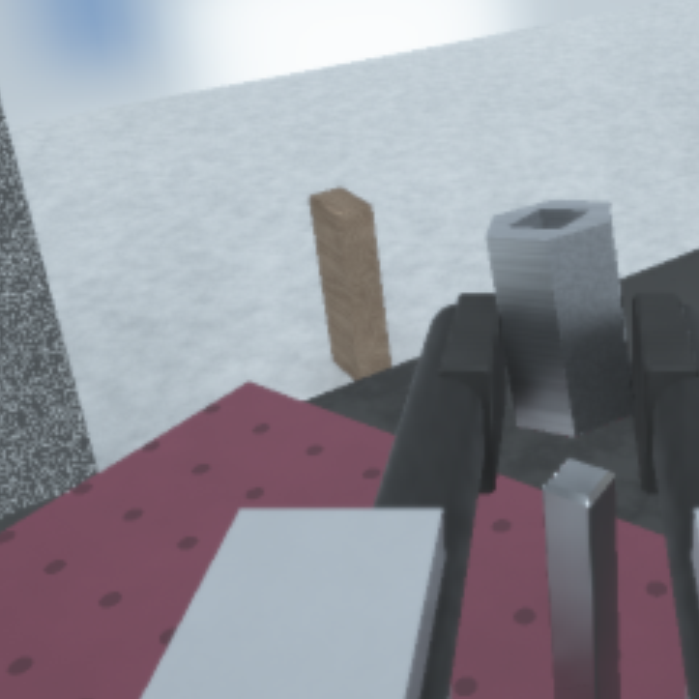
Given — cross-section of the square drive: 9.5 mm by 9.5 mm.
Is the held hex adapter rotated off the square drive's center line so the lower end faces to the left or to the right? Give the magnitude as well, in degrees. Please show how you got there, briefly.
Lower end at [576, 405]
30 mm back along its center line: [552, 237]
If it were straight, that would be at [569, 243]
The difference has a component of 17.6 px to the left
At about 6.28 px/mm, that's 17.6 / 6.28 = 2.8 mm
Its tail end leans asin(2.8 / 30) = 5° that way, so its lower end points to the right
Answer: 5° right
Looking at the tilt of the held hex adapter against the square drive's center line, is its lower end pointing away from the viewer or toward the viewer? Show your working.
If it were straight, the held hex adapter would be seen about 56° from end-on
It's seen about 63° from end-on
Its tail end leans 63 - 56 = 7° away from the viewer, so its lower end points toward the viewer
Answer: toward
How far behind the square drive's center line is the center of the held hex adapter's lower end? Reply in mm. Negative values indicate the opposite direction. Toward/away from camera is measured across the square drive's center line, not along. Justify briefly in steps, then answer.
Lower end at [576, 405], square drive at [578, 476]
Gap along the axis ≈ 11.5 mm
Pushed straight on, it lands at [578, 461]
Its miss has a component of 15.5 px away from the viewer
Scale that way ≈ 3.65 px/mm
Offset = 15.5 / 3.65 = 4.2 mm
Answer: 4.2
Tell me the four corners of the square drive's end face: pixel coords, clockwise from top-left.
[569, 457], [610, 470], [588, 497], [546, 483]
